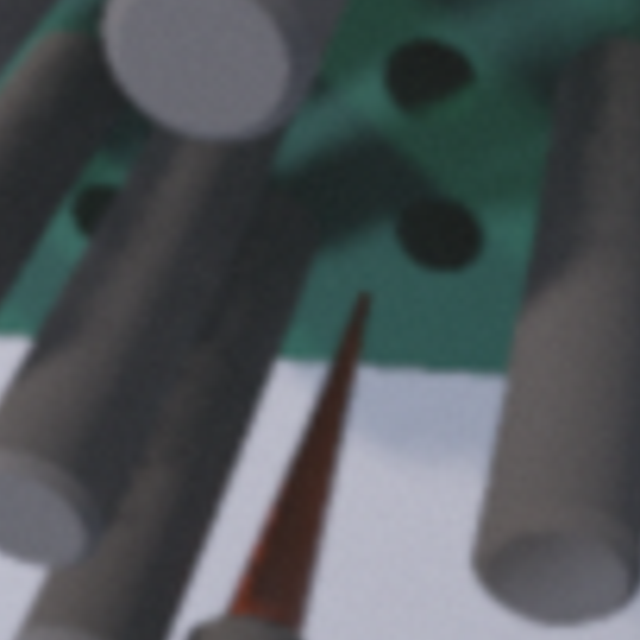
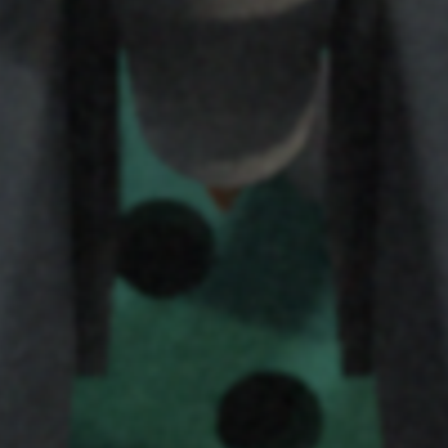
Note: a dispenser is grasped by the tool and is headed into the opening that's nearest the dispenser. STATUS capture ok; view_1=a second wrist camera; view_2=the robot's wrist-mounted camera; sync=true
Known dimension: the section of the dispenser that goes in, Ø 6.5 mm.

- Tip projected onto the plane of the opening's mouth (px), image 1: (384,237)
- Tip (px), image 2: (224,204)
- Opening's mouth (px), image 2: (162,248)
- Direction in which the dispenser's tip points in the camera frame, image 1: [0.29, -0.61, 0.74]
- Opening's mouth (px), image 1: (440,236)
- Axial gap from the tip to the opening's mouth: 0.0088 m
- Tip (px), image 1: (365,296)
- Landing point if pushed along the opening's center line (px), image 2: (219,211)
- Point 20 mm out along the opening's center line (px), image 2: (164,236)
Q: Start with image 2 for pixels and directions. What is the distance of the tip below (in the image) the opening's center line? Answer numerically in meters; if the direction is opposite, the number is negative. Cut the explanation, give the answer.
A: -0.0031
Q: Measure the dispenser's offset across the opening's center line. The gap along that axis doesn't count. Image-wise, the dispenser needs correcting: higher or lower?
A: Lower
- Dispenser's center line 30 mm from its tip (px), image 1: (280,570)
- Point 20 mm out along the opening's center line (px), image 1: (401,379)
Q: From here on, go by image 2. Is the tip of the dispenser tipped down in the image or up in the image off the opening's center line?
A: Down
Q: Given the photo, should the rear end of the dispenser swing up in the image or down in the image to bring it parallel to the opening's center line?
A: Down
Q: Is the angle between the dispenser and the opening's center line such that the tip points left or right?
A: Right
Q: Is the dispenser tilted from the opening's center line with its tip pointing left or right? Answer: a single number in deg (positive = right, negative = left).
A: 2
